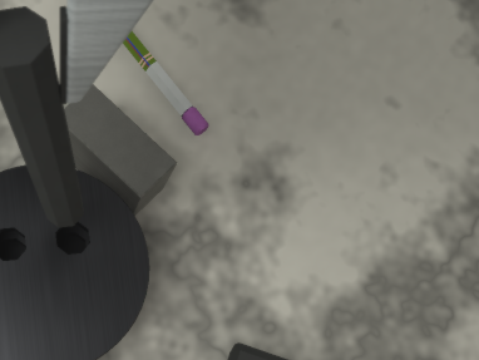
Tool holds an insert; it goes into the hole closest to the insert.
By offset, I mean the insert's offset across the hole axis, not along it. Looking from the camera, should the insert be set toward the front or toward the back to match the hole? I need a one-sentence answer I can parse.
It should be set toward the front.
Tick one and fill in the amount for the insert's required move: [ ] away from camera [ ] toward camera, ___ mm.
Toward camera, 3.5 mm
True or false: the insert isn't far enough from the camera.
False
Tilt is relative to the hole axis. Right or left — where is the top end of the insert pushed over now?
It is pushed over to the left.
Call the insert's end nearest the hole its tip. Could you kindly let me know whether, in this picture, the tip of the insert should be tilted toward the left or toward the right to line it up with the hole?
The tip should be tilted toward the left.
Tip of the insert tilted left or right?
Right
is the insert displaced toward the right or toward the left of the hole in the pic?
toward the left
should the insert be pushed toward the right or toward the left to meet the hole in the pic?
toward the right
